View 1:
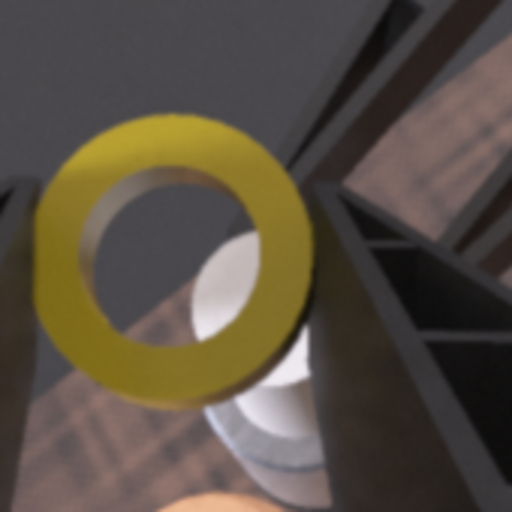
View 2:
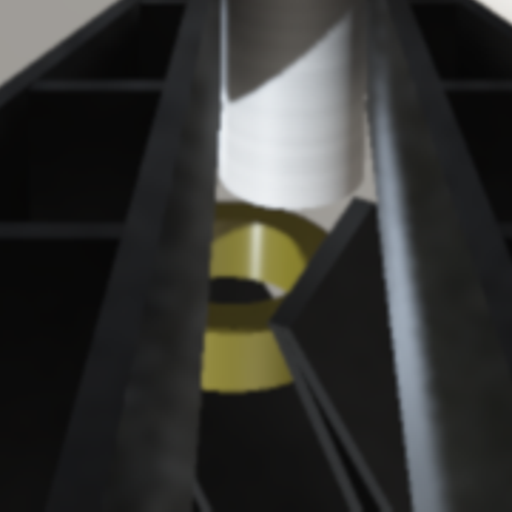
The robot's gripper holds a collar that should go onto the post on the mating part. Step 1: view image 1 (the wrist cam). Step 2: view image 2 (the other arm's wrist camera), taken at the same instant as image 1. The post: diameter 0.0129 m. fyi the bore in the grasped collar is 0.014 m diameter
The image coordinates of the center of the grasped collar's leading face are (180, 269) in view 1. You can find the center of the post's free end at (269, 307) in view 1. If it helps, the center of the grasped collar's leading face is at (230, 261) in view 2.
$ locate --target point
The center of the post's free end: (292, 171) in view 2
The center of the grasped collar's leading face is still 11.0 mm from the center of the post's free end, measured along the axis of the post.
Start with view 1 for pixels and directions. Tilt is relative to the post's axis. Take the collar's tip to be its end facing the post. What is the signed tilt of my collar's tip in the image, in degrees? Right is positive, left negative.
2°
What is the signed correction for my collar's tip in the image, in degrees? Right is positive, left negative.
-2°
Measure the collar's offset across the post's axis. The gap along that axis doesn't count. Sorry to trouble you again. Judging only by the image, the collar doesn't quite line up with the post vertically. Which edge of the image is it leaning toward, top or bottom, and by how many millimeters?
Top, 1 mm
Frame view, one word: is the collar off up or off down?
up
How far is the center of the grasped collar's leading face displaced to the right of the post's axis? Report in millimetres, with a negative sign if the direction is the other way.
-6
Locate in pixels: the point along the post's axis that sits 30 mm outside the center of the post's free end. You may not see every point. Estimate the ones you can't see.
(240, 233)
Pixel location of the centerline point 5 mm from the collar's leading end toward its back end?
(170, 257)
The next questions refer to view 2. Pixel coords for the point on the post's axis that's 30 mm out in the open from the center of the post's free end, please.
(289, 456)
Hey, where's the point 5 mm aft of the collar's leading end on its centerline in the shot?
(229, 307)
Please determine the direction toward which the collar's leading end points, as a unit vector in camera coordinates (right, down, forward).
[0.04, -0.94, -0.34]
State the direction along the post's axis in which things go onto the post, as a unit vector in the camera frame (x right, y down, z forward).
[0.01, -0.95, -0.31]
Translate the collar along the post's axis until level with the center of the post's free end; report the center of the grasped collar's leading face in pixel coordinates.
(230, 154)
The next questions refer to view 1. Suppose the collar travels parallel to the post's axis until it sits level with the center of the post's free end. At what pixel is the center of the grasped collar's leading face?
(194, 294)
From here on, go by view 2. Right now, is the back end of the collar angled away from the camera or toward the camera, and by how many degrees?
Away from the camera, 2 degrees
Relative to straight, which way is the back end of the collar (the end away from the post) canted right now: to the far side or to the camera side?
Far side
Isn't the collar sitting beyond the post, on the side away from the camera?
Yes
